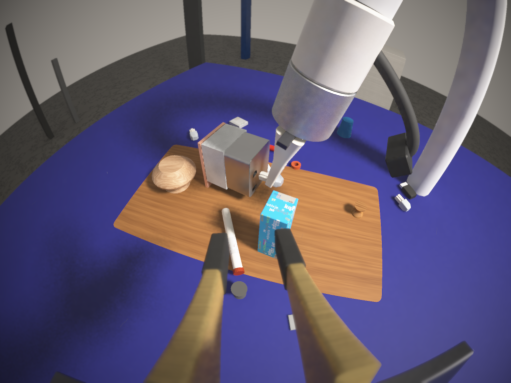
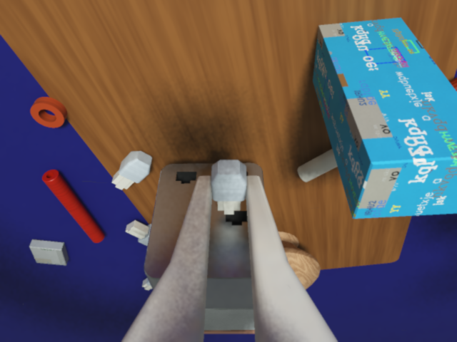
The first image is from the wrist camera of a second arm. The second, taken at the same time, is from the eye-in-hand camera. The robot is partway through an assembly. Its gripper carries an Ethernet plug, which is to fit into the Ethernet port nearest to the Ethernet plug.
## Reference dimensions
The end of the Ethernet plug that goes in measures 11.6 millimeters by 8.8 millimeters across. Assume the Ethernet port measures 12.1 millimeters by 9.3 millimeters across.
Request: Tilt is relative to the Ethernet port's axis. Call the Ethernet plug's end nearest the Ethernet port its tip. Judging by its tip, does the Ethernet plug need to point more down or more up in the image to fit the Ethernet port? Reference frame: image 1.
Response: up

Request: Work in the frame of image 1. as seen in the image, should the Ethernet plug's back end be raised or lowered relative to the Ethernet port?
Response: it should be lowered.

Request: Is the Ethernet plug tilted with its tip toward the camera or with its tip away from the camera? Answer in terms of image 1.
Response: It's tilted 5° with its tip away from the camera.

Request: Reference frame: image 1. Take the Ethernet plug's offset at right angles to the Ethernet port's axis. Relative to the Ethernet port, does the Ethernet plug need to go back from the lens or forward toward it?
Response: Forward toward the lens, 4 mm.

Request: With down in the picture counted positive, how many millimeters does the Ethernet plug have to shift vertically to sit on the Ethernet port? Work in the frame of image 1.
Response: 2 mm

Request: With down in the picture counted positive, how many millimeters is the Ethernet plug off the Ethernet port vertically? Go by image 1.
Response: -2 mm

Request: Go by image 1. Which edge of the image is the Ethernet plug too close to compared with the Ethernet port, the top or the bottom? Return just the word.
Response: top
